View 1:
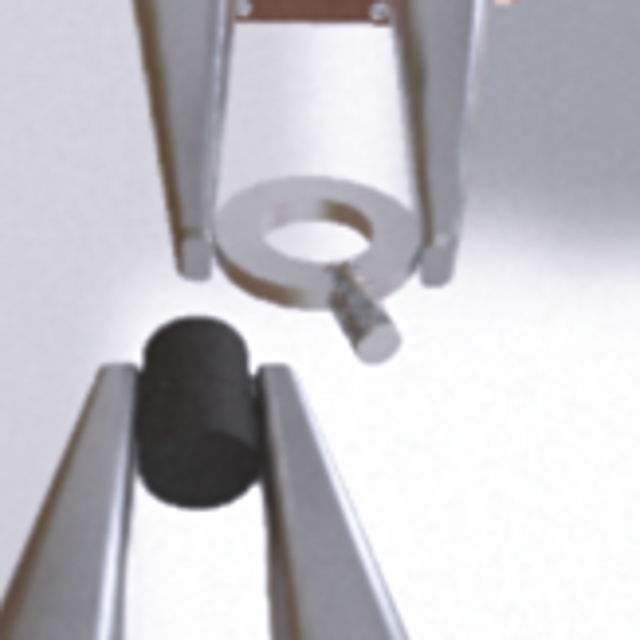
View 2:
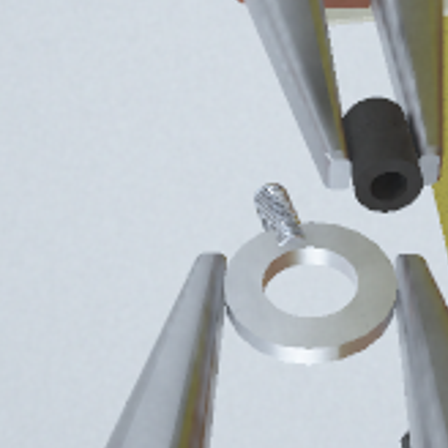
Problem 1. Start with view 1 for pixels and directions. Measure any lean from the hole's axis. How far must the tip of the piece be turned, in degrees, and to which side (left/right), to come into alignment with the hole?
13 degrees, left

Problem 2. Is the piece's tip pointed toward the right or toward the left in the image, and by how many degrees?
Toward the right, 13°

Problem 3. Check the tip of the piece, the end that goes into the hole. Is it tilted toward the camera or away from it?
Away from it

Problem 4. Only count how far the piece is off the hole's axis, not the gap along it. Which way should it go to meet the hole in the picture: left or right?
Left
